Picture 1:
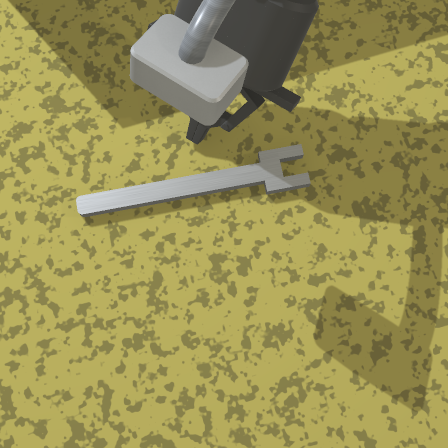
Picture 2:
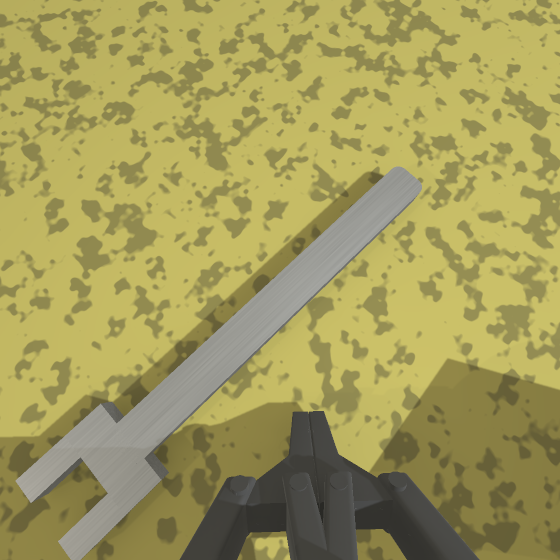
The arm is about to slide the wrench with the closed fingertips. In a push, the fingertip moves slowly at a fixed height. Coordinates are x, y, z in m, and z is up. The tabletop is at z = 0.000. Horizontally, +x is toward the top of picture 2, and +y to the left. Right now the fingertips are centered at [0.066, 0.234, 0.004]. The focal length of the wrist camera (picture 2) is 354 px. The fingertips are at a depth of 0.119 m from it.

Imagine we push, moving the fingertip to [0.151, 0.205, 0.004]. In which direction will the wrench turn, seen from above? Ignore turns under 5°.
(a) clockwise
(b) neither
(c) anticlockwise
c
